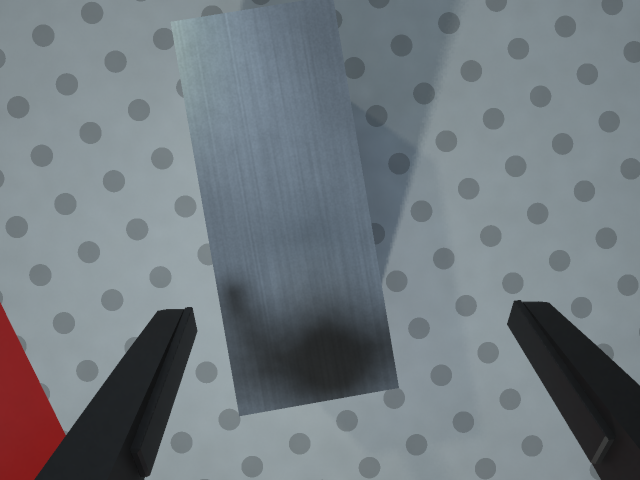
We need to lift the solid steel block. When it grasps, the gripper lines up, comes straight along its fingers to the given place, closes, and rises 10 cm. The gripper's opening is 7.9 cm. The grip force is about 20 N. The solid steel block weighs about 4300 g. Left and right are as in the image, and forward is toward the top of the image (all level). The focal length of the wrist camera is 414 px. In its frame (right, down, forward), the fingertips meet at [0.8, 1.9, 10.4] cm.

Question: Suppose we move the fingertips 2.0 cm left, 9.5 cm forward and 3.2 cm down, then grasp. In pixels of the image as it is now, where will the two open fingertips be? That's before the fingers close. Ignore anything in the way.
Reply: [160, 6] and [404, 4]

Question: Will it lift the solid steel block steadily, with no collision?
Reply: No.

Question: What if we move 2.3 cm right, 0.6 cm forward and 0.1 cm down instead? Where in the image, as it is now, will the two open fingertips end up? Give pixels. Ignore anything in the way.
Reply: [288, 294] and [597, 287]

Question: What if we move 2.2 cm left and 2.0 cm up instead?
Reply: [58, 338] and [449, 329]

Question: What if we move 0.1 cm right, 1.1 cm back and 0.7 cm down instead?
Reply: [207, 354] and [500, 347]

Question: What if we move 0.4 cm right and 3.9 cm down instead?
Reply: [239, 295] and [467, 291]

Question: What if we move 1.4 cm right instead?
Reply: [251, 318] and [563, 311]

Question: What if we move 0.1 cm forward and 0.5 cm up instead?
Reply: [189, 319] and [519, 311]

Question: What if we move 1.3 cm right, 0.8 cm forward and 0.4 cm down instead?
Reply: [249, 286] and [550, 280]
